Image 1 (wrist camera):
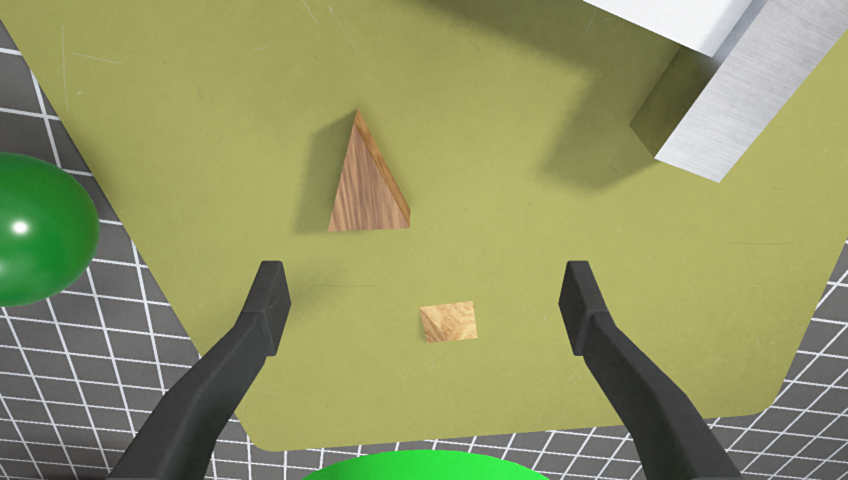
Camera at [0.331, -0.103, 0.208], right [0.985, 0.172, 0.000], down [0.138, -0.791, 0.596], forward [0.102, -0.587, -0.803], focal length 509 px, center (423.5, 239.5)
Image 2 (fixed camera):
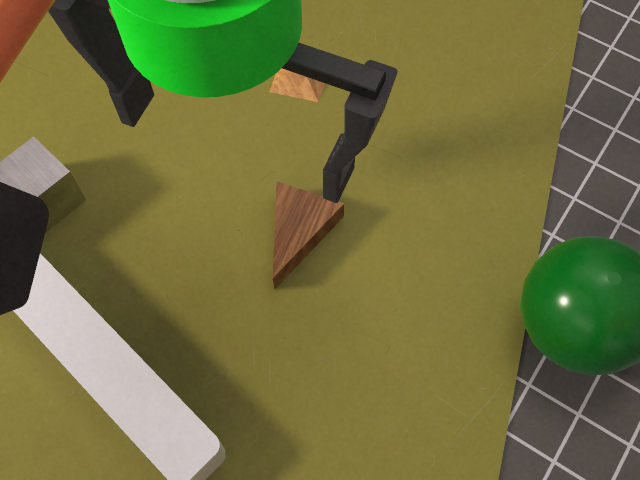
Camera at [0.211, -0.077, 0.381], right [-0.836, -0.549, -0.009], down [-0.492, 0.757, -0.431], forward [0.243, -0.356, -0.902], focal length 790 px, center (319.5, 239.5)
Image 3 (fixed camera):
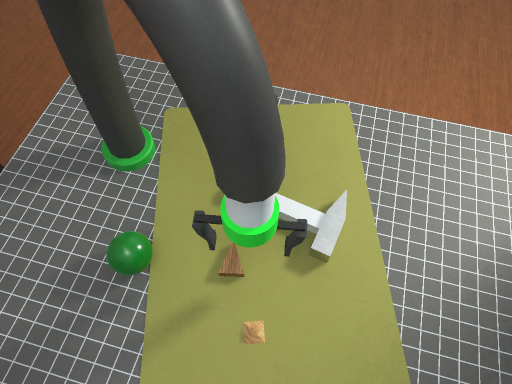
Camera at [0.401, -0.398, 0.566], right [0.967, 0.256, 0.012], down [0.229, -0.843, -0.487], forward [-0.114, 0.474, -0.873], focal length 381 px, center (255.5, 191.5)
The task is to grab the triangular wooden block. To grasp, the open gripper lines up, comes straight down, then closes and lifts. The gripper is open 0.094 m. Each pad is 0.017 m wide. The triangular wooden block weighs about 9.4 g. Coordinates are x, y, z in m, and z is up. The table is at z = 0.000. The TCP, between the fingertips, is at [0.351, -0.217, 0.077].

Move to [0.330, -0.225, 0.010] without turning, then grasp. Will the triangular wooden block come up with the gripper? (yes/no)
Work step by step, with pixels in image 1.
Open fingertips: [271, 192] and [478, 192]
Their height above the table: 0.010 m
Way in: clear.
The fingers overlap it by 0.006 m from their tips.
Width at the pads: 0.032 m
Once gripped, the pads press on it about 20° from head-on.
Weight: about 9.4 g
Center of mass: [365, 188], 0.002 m horizontally from the middle of where it's gripped
The pads can hold that.
Answer: yes

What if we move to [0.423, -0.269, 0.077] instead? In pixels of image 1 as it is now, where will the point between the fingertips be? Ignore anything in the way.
[573, 397]

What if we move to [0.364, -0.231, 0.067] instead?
[452, 298]
